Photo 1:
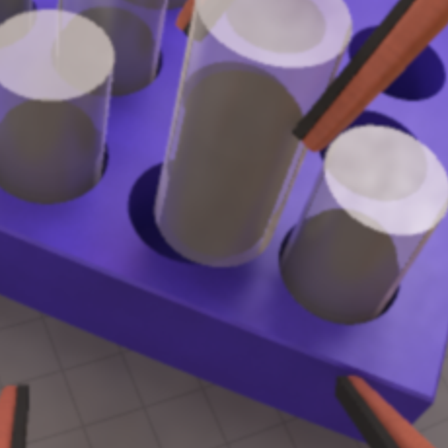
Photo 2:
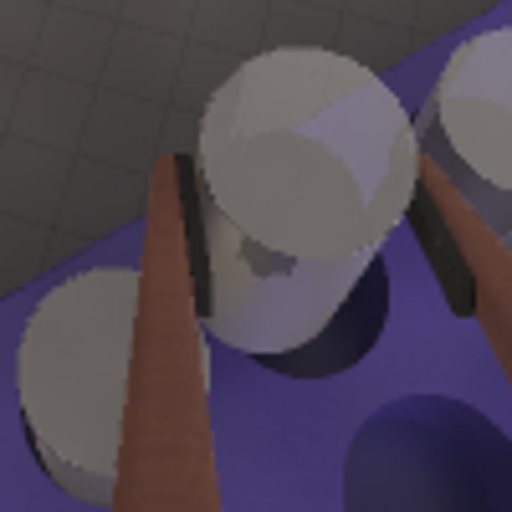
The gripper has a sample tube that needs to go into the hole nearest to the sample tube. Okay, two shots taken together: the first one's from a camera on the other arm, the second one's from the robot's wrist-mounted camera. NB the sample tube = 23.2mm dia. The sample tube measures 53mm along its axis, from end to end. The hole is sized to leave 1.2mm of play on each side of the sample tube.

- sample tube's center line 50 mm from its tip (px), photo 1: (271, 23)
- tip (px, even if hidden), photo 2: (259, 268)
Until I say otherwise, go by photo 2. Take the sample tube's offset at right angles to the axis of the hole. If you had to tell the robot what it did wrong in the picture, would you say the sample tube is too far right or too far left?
I'd say it's too far left.
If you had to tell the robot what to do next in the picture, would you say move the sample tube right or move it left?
I'd say move it right.
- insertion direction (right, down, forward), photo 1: [-0.03, 0.60, 0.80]
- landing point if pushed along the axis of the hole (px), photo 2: (255, 278)
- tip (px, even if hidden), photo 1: (214, 217)
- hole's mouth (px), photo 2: (301, 285)
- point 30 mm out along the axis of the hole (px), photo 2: (331, 229)
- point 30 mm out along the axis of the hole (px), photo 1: (217, 108)
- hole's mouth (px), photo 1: (191, 209)
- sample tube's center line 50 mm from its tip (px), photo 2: (305, 156)
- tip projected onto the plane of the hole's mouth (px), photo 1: (209, 234)
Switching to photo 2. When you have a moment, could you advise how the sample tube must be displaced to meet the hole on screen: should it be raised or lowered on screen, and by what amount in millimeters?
Lowered, 0.9 mm
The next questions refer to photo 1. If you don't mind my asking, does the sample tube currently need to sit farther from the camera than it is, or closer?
farther
